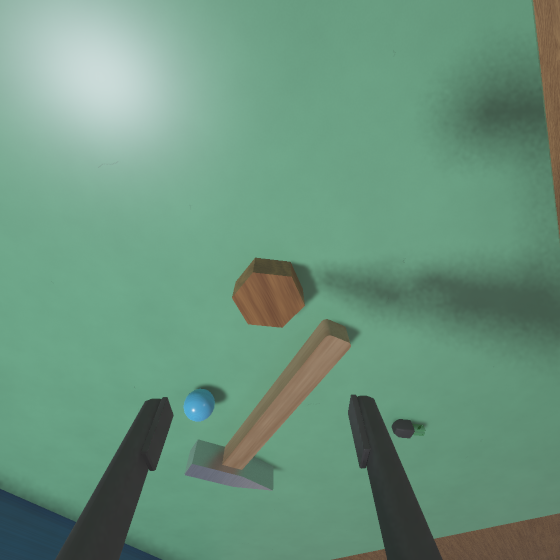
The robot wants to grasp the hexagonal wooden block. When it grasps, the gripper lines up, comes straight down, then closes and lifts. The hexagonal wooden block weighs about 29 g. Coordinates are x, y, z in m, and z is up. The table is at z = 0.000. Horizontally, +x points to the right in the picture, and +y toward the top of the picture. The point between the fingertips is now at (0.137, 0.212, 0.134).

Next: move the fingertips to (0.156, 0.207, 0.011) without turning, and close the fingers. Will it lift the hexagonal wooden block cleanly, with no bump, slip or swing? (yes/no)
no

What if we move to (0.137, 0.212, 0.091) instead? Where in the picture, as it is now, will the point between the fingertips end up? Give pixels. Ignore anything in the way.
(264, 331)

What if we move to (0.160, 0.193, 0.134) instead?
(314, 431)

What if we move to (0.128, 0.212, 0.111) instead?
(241, 360)

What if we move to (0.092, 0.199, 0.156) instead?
(130, 480)

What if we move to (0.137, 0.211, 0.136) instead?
(259, 410)

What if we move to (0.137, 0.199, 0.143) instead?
(259, 444)

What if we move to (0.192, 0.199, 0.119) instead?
(380, 392)

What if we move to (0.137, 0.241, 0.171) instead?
(246, 461)
